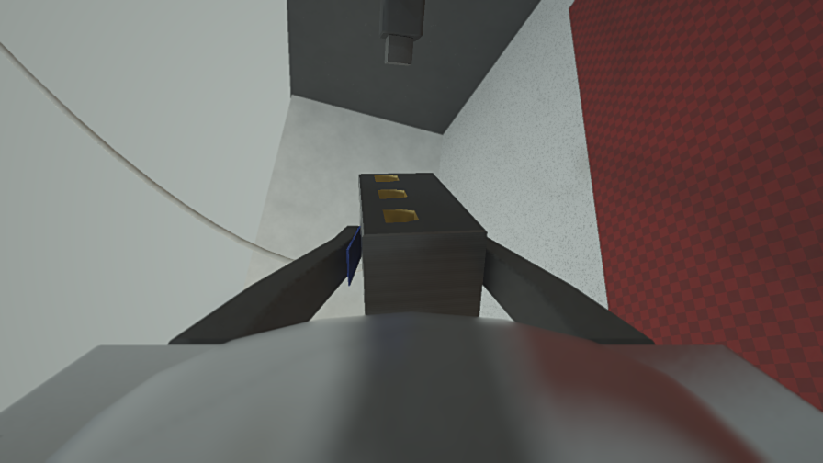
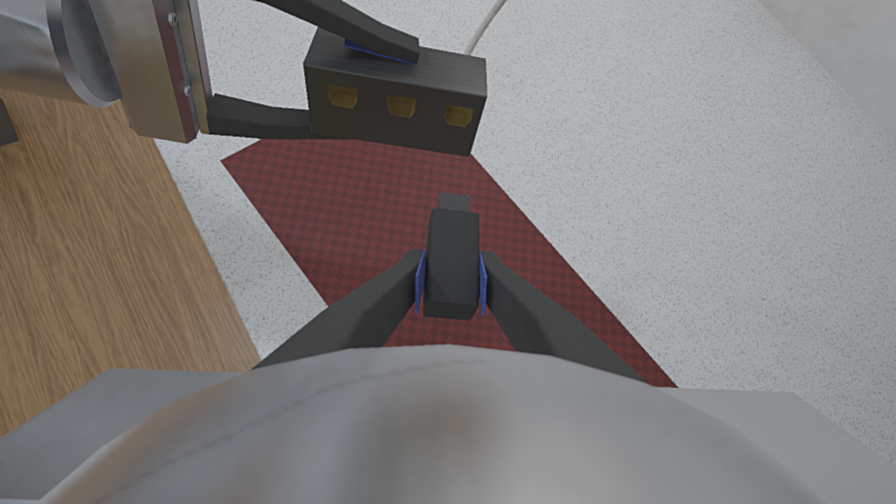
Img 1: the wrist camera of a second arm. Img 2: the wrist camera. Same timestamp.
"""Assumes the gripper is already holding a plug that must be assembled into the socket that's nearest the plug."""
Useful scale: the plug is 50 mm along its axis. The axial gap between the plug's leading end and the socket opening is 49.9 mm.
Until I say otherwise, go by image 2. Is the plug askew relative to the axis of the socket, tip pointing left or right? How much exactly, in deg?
0 deg
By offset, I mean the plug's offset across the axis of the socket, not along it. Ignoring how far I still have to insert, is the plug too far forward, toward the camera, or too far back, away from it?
It's too far back.
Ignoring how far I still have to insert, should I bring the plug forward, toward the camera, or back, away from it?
I should bring it forward.
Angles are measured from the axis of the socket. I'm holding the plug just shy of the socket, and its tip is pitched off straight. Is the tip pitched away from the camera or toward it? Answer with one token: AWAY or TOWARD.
TOWARD
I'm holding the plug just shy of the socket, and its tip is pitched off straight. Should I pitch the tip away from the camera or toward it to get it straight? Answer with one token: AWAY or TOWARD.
AWAY
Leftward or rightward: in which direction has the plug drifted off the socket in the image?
Leftward
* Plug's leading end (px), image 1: x=398, y=63
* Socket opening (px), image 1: x=386, y=178
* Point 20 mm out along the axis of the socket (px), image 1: x=386, y=135
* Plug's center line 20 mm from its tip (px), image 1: x=401, y=10
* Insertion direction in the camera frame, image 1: [-0.02, 0.93, 0.36]
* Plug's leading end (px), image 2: x=453, y=201
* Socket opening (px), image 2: x=457, y=116
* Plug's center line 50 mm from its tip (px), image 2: x=450, y=310
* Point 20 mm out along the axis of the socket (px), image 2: x=457, y=144
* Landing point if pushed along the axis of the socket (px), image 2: x=455, y=125
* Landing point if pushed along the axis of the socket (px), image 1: x=397, y=178
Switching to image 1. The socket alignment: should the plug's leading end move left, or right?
Left
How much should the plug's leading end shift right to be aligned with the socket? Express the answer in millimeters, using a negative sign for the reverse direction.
-5.4
